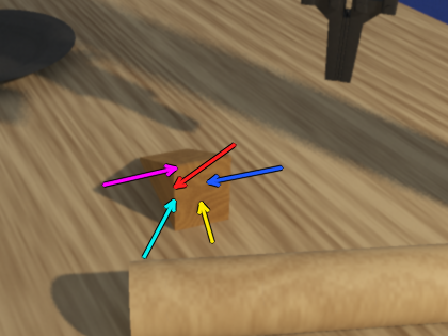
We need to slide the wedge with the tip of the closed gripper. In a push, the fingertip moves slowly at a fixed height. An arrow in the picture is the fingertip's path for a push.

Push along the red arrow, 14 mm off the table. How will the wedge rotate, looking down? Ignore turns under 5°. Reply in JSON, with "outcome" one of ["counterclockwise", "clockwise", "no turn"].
{"outcome": "counterclockwise"}
